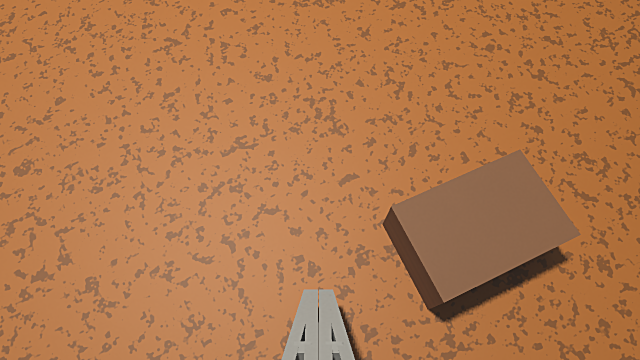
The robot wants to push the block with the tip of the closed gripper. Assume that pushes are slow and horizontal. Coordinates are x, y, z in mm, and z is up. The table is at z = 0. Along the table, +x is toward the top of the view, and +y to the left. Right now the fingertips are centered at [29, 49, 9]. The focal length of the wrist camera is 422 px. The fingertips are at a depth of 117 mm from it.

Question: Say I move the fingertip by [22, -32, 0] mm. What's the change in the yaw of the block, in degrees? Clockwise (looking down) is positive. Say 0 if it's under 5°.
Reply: 12
